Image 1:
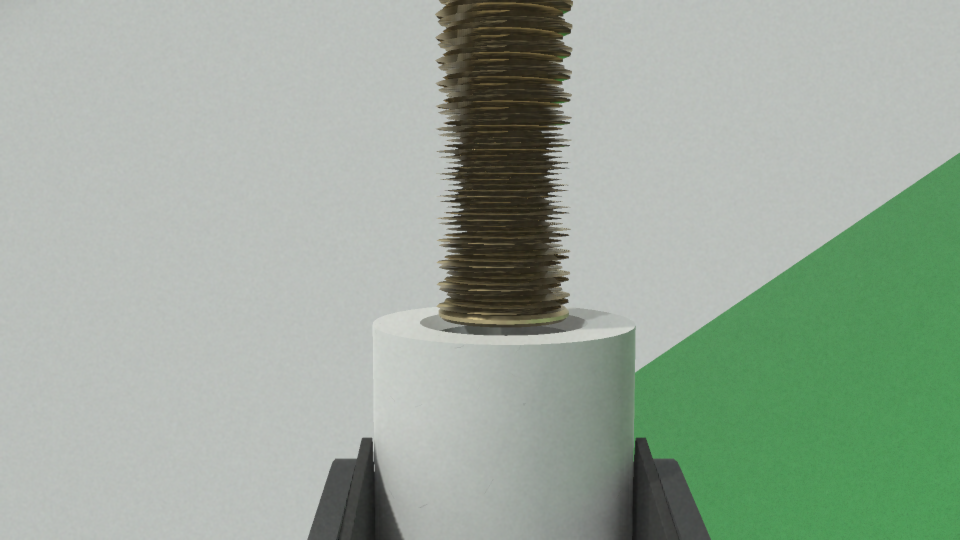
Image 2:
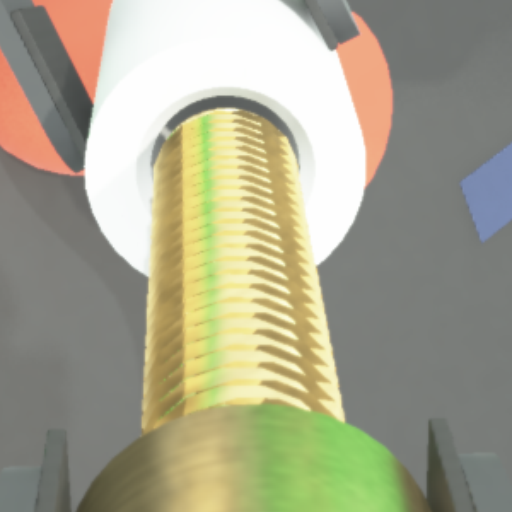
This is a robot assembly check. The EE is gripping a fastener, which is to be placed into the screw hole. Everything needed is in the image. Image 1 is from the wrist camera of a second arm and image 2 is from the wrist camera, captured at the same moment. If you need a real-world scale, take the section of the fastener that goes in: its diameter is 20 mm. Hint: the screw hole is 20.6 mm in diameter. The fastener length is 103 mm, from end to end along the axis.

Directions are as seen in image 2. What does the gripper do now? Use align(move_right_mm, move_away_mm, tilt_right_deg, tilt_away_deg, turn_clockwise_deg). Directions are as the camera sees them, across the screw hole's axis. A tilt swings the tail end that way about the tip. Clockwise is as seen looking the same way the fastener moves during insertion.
align(0.0, 0.0, 0, 0, 0)
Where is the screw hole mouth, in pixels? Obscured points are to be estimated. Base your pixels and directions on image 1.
(503, 321)
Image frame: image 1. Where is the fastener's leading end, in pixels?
(503, 317)
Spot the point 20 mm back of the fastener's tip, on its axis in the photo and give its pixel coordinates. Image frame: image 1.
(503, 181)
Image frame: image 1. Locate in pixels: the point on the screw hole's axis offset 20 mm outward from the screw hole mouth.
(503, 185)
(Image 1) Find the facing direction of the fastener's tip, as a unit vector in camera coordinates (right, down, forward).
[0.00, 1.00, 0.10]
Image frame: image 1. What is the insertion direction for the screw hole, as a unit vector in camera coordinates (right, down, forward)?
[0.00, 1.00, 0.10]
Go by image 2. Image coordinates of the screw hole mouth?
(225, 171)
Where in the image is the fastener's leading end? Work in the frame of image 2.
(225, 173)
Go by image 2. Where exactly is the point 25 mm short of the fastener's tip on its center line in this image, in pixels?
(231, 251)
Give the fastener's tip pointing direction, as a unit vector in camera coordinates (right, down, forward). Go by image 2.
[-0.02, -0.35, 0.94]
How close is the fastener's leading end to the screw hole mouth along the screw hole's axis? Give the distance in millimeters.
1 mm
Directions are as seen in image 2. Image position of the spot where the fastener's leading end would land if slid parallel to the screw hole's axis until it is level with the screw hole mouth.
(225, 171)
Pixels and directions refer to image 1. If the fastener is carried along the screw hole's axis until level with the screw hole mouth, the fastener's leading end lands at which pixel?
(503, 321)
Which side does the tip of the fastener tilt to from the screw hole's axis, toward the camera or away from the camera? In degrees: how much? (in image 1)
0°
